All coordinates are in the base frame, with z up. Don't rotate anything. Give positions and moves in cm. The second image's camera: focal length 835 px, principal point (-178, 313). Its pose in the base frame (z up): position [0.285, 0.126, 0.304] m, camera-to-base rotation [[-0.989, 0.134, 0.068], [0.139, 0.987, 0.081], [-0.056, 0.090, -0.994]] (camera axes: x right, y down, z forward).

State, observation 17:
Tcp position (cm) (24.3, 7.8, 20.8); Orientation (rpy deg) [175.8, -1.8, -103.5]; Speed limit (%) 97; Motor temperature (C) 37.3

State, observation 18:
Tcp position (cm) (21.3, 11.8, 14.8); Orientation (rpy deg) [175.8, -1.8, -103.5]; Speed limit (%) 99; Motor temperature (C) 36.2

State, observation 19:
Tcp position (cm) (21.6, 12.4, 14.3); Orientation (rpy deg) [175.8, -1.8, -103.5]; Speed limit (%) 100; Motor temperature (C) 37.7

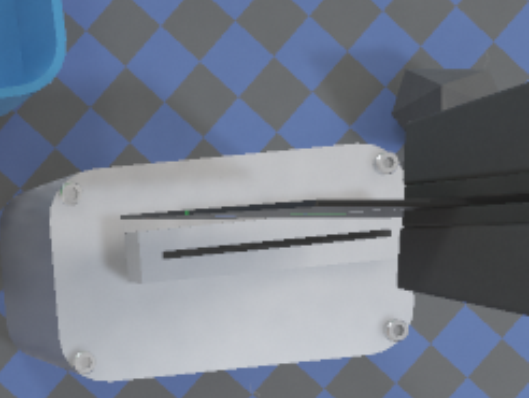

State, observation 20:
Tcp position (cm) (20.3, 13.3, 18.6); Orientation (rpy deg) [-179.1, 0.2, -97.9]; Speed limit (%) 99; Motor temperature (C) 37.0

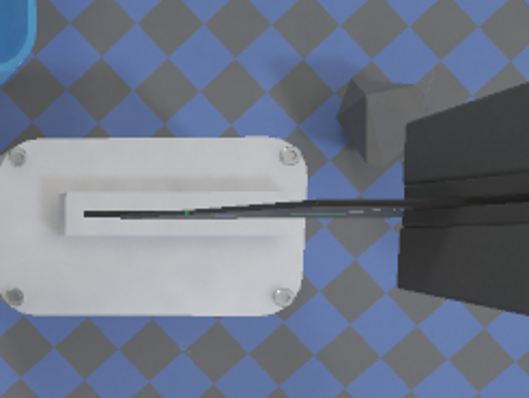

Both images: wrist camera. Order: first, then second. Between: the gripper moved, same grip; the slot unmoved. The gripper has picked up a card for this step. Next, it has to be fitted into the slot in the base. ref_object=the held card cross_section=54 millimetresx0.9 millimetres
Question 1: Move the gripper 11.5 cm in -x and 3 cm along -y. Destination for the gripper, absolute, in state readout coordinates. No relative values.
(8.8, 10.3, 18.6)
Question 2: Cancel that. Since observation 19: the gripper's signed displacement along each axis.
(-1.3, 0.9, 4.3)
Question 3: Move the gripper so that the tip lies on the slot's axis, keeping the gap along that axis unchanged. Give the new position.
(19.7, 13.2, 18.6)
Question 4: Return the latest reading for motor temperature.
37.0 C
